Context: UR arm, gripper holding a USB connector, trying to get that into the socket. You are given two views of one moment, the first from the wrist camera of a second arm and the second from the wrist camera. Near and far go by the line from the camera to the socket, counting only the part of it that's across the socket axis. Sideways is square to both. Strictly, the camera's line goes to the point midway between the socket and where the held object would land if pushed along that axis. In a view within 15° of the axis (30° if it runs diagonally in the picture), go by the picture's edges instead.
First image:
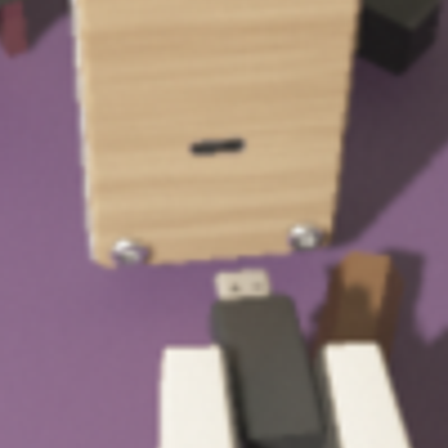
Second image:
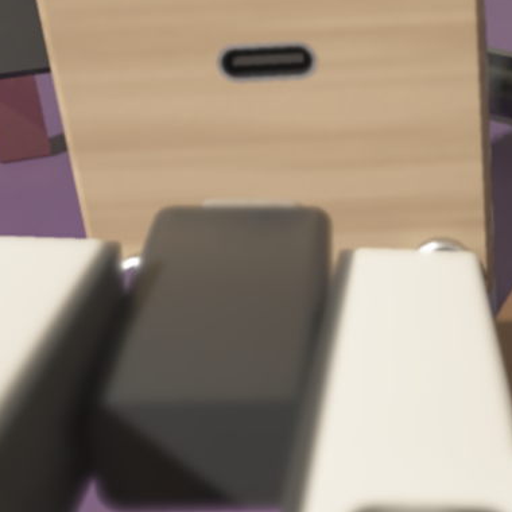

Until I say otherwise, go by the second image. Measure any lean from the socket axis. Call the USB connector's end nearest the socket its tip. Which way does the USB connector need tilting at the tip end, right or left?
Right
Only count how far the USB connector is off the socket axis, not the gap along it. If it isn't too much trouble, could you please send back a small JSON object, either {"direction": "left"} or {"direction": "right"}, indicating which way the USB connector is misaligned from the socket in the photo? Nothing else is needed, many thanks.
{"direction": "right"}
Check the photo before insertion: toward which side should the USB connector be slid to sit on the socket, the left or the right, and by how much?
The left, 3.3 mm
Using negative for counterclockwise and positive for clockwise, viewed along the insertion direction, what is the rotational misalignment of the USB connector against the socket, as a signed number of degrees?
+4.7°
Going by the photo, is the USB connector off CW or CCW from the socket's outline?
It's off 4.7° CW.
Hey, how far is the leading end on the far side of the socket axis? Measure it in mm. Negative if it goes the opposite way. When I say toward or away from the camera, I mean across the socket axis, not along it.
4.9
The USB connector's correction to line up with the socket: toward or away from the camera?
Toward
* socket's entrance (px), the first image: (217, 146)
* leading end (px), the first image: (241, 276)
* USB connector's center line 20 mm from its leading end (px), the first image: (266, 378)
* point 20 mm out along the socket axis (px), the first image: (234, 240)
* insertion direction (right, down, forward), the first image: [-0.13, -0.82, 0.56]
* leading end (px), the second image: (252, 212)
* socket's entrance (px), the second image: (267, 62)
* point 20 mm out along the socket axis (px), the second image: (236, 134)
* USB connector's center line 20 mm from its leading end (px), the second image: (228, 338)
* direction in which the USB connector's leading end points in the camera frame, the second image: [-0.10, -0.45, 0.88]
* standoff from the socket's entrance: 22.2 mm
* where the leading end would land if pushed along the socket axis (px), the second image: (282, 119)
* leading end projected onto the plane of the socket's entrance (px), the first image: (222, 172)
